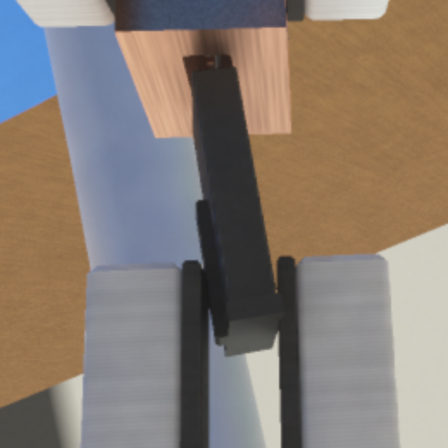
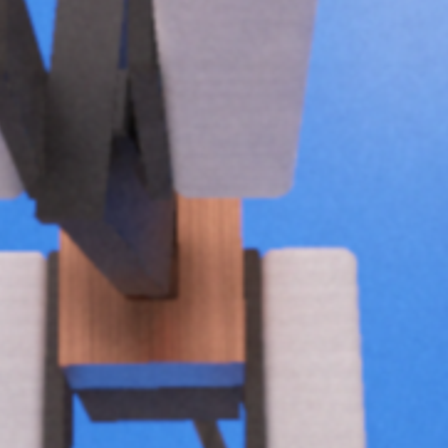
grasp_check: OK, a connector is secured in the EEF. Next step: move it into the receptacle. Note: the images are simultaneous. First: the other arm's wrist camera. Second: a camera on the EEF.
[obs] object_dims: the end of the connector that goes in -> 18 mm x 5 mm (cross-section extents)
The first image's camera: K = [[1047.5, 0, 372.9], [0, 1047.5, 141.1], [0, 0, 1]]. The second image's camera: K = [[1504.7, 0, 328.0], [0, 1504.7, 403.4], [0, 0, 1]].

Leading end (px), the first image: (212, 100)
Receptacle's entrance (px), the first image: (213, 88)
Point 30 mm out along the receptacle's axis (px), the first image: (214, 344)
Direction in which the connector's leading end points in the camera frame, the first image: [-0.20, -0.92, 0.34]
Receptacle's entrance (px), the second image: (150, 209)
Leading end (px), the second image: (150, 205)
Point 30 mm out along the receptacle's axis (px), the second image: (131, 93)
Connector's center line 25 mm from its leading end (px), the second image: (89, 112)
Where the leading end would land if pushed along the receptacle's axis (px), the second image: (151, 209)
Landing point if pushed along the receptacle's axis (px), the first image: (212, 88)
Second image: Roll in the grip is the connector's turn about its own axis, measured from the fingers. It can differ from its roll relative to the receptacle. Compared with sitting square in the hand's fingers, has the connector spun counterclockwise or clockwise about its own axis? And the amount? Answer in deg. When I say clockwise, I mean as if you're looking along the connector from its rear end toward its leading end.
Clockwise, 6 deg
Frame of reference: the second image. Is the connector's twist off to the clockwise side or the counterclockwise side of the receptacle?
clockwise
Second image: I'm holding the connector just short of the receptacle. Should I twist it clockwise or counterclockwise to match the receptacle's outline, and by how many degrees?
Counterclockwise, 6 degrees.
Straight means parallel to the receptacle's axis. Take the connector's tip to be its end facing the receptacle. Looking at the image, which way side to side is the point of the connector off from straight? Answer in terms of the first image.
Left
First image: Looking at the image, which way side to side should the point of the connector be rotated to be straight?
Right
